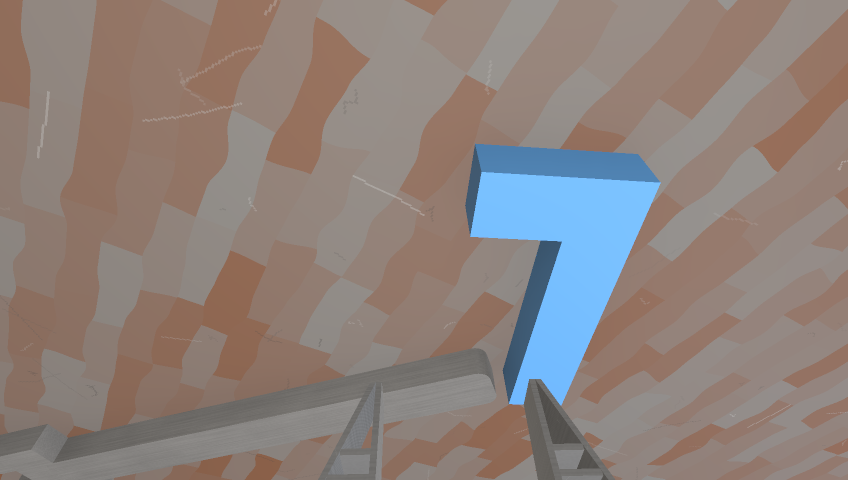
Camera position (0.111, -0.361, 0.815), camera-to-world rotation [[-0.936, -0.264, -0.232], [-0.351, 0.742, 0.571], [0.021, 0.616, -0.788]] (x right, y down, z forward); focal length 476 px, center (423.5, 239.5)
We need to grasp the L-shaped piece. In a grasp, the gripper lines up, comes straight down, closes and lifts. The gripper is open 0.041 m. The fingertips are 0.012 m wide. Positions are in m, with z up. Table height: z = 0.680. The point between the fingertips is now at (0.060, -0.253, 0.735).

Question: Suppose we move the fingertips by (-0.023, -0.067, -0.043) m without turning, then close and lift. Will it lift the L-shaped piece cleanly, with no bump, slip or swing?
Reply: No

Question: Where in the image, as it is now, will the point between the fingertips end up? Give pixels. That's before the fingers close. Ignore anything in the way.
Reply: (607, 150)

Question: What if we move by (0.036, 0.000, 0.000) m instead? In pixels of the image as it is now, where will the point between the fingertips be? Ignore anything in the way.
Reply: (331, 368)

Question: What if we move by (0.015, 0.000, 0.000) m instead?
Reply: (404, 383)

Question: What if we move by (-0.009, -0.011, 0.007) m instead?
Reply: (503, 399)

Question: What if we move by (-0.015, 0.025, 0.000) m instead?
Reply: (467, 445)
